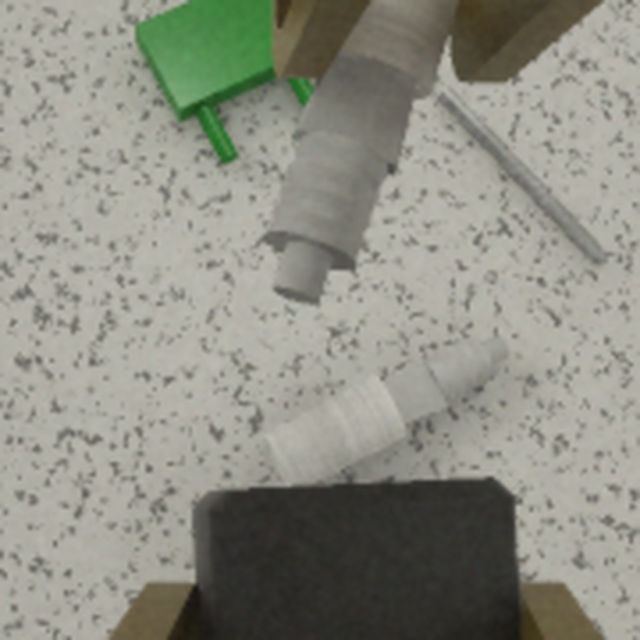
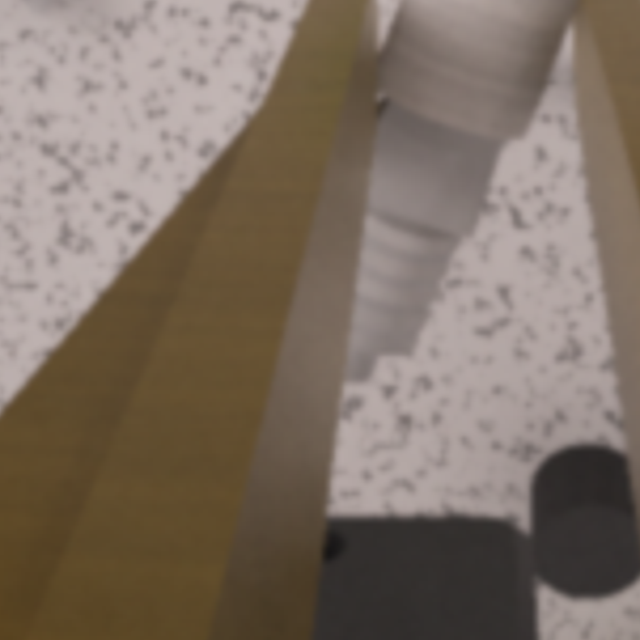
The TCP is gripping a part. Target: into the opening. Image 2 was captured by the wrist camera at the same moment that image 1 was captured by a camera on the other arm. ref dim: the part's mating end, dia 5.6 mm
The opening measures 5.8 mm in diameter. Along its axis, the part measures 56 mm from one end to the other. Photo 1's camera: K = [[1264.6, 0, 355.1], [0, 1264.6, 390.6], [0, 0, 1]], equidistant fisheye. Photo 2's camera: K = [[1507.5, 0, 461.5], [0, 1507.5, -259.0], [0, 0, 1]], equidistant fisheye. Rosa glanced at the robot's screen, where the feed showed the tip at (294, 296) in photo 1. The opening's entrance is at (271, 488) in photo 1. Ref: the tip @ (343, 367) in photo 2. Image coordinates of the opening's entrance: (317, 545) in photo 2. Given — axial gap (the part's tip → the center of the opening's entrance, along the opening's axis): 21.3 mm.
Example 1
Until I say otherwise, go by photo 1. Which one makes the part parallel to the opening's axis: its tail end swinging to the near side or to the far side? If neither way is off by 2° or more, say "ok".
Near side

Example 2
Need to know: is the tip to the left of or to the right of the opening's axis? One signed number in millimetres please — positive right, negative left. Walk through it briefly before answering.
Tip at (294, 296), opening at (271, 488)
Gap along the axis ≈ 21.3 mm
Pushed straight in, it lands at (303, 487)
Its miss has a component of 31.5 px right
Scale that way ≈ 9.09 px/mm
Offset = 31.5 / 9.09 = 3.5 mm
So: 3.5

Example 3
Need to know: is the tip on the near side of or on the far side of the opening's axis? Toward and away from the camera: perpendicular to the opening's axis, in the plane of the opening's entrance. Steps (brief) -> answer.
Photo 1: tip at (294, 296), opening at (271, 488)
Photo 2: tip at (343, 367), opening at (317, 545)
Let g be the gap along the axis, d the offset away from photo 1's camera, and s the offset to the right in photo 1
s ≈ 3.5 mm
In photo 1 it looks 21.3 mm out along the axis: 1.0 g - 0.01 d = 21.3
In photo 2 it looks 16.9 mm out along the axis: 0.78 g + 0.6 d - 0.17 s = 16.9
Solving: g = 21.3 mm, d = 1.4 mm
So: Far side

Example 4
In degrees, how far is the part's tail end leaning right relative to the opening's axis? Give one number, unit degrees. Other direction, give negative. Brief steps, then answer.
Tip at (294, 296)
30 mm back along its center line: (375, 63)
If it were straight, that would be at (285, 43)
The difference has a component of 90.0 px right
At about 8.52 px/mm, that's 90.0 / 8.52 = 10.6 mm
Its tail end leans asin(10.6 / 30) = 21° that way, so its tip points left
So: 21
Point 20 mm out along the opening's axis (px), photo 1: (264, 307)
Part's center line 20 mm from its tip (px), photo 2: (415, 190)
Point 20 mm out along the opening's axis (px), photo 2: (305, 383)
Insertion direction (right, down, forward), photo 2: [0.01, 0.99, 0.14]
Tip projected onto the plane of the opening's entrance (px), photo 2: (353, 541)
